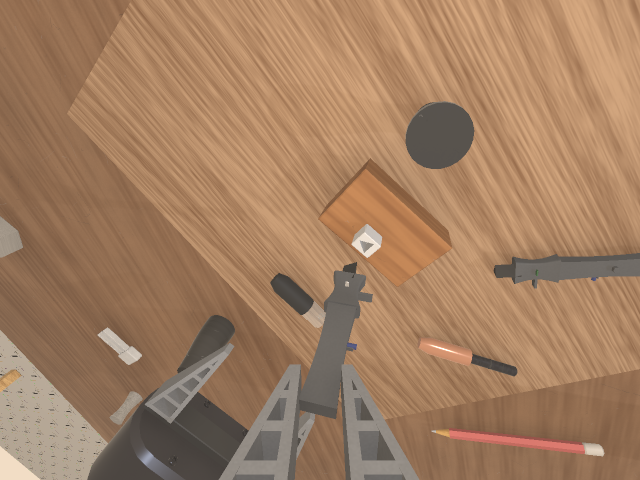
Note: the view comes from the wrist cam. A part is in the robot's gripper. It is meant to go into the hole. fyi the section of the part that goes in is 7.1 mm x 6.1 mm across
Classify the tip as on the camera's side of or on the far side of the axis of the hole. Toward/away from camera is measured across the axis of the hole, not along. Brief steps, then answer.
Tip at x=352, y=266, hole at x=365, y=245
Gap along the axis ≈ 10.4 mm
Pushed straight in, it lands at x=355, y=255
Its miss has a component of 12.0 px away from the camera
Scale that way ≈ 1.69 px/mm
Offset = 12.0 / 1.69 = 7.1 mm
So: Far side
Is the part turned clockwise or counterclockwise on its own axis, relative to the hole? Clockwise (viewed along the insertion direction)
Counterclockwise
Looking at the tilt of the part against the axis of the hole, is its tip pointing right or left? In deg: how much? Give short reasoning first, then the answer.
Tip at x=352, y=266
50 mm back along its center line: x=331, y=352
If it were straight, that would be at x=328, y=348
The difference has a component of 3.9 px right
At about 2.94 px/mm, that's 3.9 / 2.94 = 1.3 mm
Its rear end leans asin(1.3 / 50) = 1° that way, so its tip points left
So: Left, 1 degree
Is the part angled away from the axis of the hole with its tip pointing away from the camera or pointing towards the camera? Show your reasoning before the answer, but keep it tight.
If it were straight, the part would be seen about 35° from end-on
It's seen about 37° from end-on
Its rear end leans 37 - 35 = 2° away from the camera, so its tip points towards the camera
So: Towards
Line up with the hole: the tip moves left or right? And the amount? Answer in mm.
Right, 3.6 mm
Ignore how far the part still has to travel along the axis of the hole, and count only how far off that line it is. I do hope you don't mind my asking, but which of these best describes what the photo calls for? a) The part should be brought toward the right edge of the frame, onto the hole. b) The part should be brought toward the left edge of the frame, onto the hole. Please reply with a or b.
a
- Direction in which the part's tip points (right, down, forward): [0.22, -0.51, 0.83]
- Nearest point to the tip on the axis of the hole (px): x=363, y=257
